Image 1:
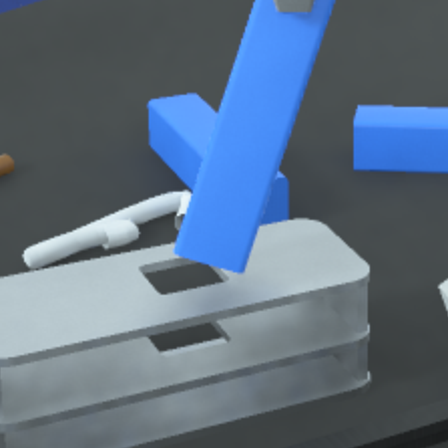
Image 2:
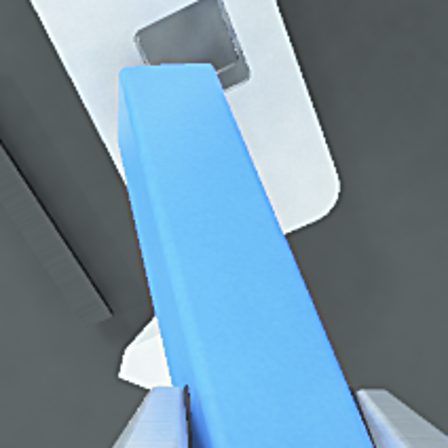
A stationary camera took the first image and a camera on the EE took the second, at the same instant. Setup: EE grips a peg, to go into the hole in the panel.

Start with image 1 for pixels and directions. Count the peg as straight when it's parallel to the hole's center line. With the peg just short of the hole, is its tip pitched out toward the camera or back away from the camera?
Out toward the camera
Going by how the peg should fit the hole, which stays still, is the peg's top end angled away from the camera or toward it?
The top end is angled 6 degrees away from the camera.
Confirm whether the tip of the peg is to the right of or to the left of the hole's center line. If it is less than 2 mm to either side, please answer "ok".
Right
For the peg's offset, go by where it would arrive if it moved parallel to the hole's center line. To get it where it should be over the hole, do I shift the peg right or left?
left
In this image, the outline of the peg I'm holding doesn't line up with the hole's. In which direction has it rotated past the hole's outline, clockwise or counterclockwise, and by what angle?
Clockwise, 26°.
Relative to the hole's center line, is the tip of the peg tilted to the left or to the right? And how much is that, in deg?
Left, 19°
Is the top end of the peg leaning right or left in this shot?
Right.
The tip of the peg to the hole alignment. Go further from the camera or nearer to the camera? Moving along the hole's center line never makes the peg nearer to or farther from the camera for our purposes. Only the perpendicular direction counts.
Further
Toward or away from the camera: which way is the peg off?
Toward the camera
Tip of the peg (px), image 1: [210, 253]
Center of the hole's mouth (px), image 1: [183, 273]
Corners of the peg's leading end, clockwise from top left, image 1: [179, 232], [247, 252], [243, 275], [172, 254]
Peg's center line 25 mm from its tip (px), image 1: [240, 164]
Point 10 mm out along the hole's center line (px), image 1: [182, 238]
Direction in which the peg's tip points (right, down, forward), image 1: [-0.34, 0.93, 0.16]
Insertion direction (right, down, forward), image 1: [-0.04, 0.94, 0.34]
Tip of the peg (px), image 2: [164, 107]
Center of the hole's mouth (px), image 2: [193, 57]
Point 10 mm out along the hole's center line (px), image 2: [198, 67]
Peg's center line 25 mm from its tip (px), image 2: [189, 187]
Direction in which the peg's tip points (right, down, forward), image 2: [-0.17, -0.73, 0.66]
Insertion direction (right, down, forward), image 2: [-0.04, -0.49, 0.87]
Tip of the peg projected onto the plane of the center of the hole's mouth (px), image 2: [162, 96]
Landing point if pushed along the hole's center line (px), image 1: [212, 283]
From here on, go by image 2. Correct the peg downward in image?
No
